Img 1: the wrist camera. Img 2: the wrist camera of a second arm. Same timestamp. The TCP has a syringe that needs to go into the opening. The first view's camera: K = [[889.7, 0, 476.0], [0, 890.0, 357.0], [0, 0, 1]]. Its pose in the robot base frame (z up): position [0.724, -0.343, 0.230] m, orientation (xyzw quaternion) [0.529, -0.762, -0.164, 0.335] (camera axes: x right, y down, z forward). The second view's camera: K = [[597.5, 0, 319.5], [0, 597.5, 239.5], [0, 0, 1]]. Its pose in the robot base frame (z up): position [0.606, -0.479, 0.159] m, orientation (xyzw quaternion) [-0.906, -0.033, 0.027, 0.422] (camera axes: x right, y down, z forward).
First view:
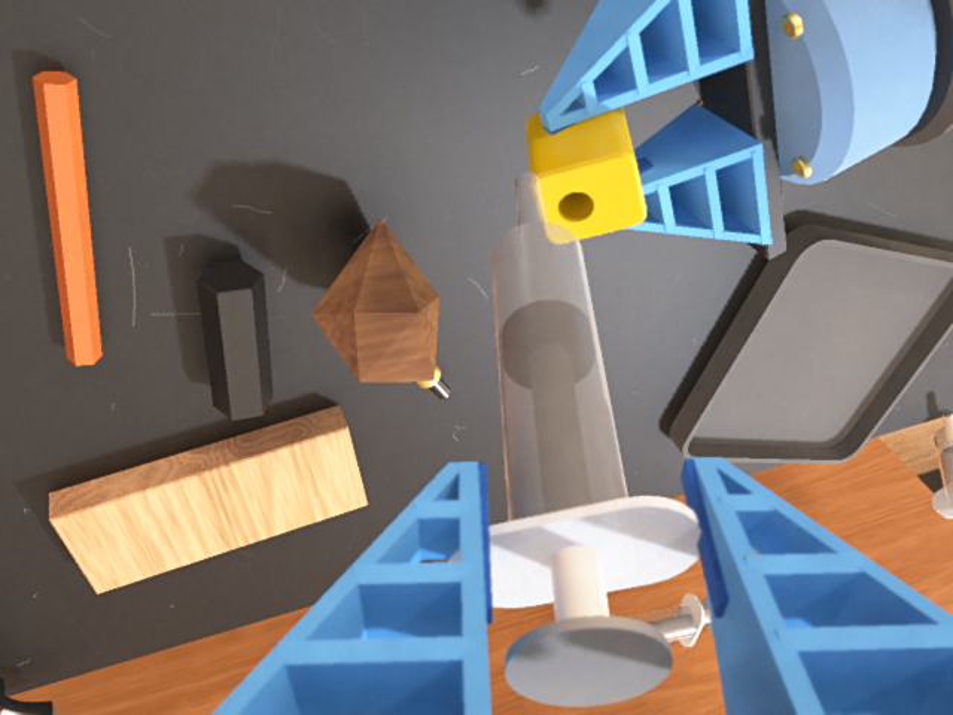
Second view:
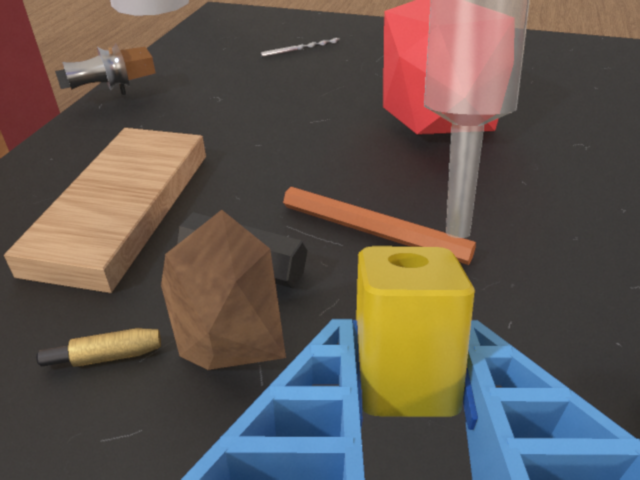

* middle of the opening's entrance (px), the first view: (576, 207)
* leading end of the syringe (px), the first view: (526, 181)
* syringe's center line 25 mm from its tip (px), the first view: (536, 258)
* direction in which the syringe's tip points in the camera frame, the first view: [-0.03, -0.70, 0.71]
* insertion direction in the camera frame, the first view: [0.00, -0.70, 0.71]
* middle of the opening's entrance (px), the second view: (408, 260)
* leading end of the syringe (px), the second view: (457, 233)
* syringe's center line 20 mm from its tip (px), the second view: (467, 133)
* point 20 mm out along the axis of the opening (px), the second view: (414, 155)
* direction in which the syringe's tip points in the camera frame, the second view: [0.00, 0.93, 0.37]
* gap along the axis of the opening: 2.6 mm
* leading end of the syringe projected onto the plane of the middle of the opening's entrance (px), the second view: (456, 245)
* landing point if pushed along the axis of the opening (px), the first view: (526, 174)
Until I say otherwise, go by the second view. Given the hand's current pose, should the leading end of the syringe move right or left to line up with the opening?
left
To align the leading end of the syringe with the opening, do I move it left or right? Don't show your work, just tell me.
left
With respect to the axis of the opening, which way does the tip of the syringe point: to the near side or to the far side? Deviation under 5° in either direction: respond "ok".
ok
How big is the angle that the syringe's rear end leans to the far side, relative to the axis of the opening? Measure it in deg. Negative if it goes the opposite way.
-1
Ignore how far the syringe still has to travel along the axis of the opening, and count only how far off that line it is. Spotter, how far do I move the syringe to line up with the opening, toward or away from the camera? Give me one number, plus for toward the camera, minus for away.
+9.9 mm
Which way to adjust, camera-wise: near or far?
Near.
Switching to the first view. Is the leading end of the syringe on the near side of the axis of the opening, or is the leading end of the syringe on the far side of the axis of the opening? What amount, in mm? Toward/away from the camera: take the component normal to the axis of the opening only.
9.5 mm to the near side
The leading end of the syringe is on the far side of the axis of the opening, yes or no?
no
